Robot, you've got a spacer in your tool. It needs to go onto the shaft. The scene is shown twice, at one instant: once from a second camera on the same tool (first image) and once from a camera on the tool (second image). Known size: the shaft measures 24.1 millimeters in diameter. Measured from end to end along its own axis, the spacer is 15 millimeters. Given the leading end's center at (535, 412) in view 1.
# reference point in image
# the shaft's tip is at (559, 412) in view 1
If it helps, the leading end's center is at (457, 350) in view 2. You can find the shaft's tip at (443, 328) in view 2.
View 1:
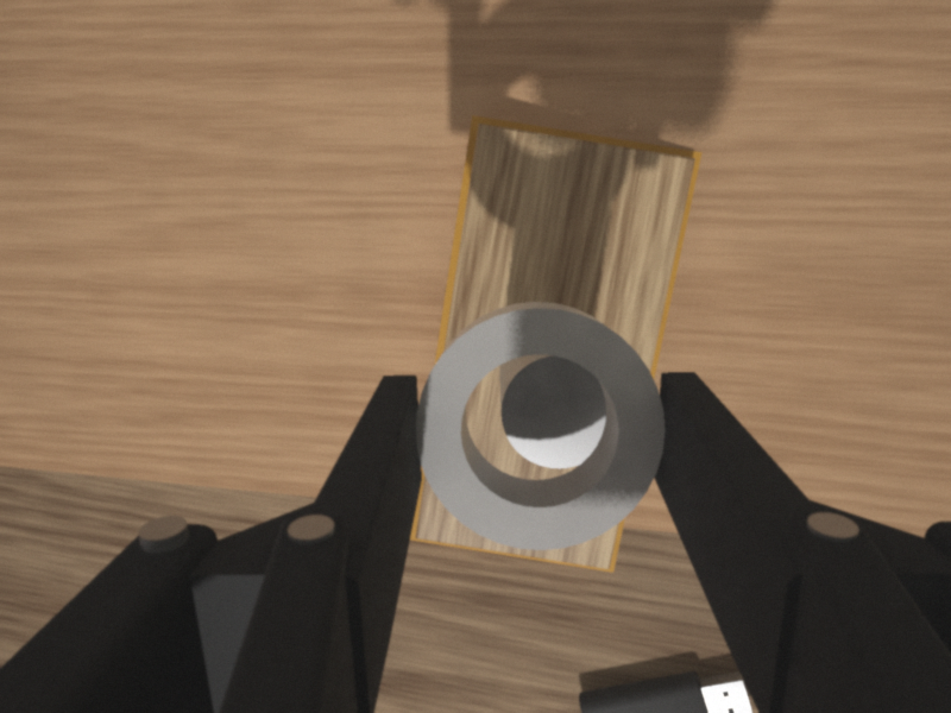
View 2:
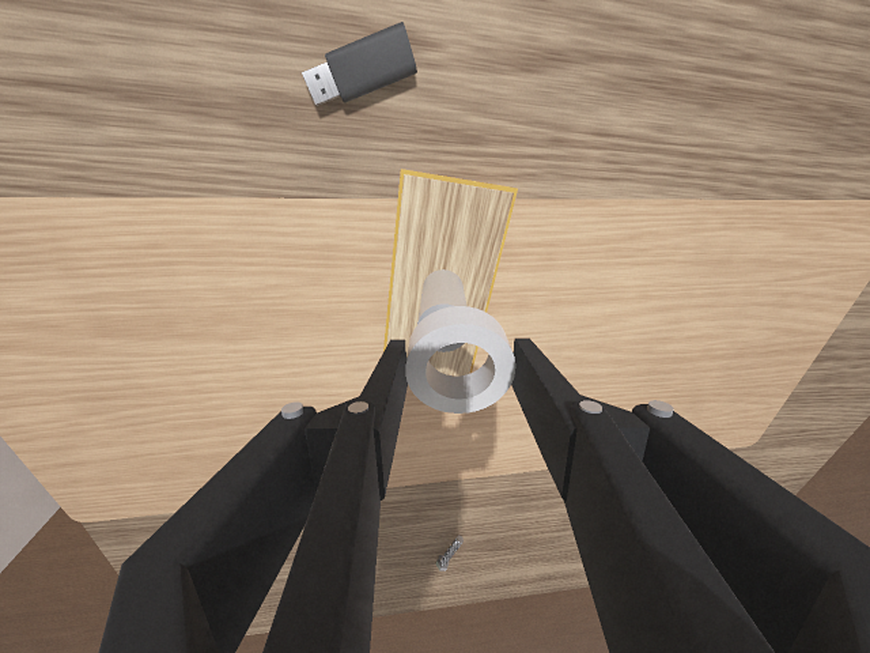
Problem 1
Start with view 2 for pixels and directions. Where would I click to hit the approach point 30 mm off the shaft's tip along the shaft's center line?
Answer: (444, 365)
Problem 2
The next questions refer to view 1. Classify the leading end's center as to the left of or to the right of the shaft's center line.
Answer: left
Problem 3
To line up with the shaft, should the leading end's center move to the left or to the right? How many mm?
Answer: 5.7 mm right
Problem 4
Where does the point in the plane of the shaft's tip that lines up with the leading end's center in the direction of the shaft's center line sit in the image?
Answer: (532, 395)
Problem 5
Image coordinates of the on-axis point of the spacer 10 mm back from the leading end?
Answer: (538, 425)
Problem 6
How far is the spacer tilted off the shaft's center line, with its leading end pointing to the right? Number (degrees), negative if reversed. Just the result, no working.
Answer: 1
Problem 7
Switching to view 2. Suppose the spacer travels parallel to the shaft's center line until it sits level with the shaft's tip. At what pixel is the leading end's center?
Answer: (456, 336)
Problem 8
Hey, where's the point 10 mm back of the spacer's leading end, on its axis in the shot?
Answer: (459, 364)
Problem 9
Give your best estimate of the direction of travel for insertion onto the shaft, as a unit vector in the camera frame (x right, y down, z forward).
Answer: [0.02, -0.45, 0.89]
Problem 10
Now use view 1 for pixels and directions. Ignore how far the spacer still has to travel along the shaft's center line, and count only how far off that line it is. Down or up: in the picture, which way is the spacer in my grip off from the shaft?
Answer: up
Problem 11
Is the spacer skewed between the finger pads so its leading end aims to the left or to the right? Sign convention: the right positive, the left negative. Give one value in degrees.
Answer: 1
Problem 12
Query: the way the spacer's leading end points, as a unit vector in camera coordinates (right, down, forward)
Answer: [0.04, -0.15, 0.99]
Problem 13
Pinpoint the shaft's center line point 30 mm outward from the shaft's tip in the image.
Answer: (575, 460)
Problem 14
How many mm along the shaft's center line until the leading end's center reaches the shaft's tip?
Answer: 13.2 mm
